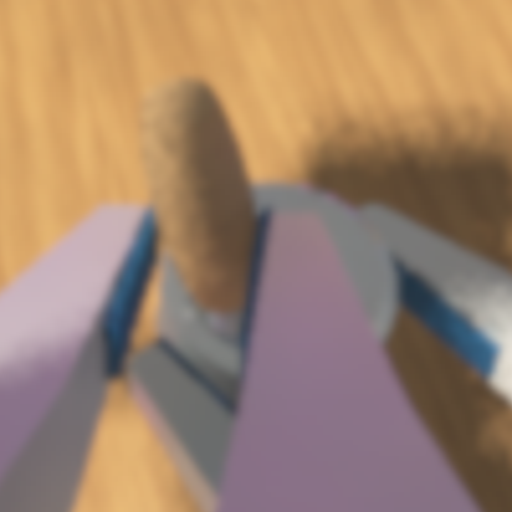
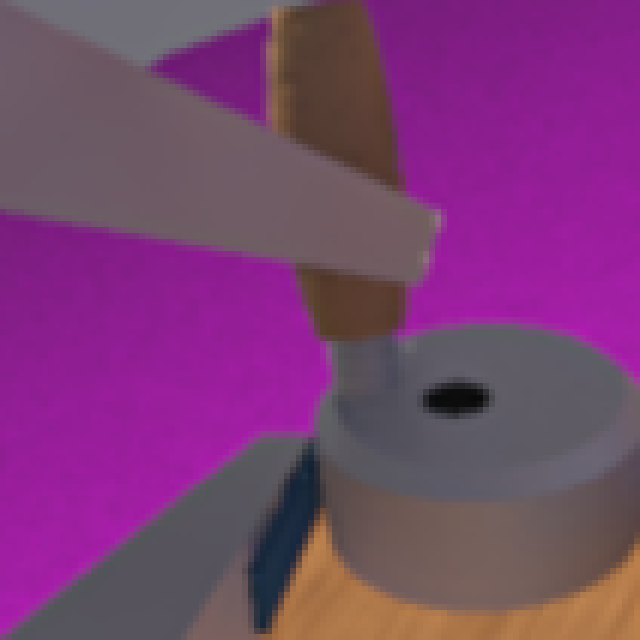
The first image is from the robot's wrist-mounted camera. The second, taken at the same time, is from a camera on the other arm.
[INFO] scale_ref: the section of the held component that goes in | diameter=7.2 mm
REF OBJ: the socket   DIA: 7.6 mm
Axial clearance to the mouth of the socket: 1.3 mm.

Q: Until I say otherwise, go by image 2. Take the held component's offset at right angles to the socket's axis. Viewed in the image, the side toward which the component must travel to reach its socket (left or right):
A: Right

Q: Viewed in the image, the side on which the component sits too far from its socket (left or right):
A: Left
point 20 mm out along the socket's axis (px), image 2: [447, 224]
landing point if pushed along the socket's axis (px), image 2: [370, 399]
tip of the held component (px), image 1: [233, 315]

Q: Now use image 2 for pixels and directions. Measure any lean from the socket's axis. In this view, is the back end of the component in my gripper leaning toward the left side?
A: Yes

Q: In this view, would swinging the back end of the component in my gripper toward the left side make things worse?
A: Yes

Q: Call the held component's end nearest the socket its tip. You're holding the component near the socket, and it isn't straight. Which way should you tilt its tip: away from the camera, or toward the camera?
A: away

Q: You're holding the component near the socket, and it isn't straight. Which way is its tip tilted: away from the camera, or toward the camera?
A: toward
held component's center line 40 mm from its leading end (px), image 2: [318, 6]
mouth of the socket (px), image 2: [456, 398]
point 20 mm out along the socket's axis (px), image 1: [299, 206]
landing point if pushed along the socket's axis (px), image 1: [232, 319]
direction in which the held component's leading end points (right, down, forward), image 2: [0.10, 0.97, 0.22]
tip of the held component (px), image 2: [369, 388]
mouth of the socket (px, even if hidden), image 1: [278, 286]

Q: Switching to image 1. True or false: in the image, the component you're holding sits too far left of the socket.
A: True

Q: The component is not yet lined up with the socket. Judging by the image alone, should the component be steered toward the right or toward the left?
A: Toward the right

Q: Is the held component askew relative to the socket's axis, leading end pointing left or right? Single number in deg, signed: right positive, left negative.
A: 17
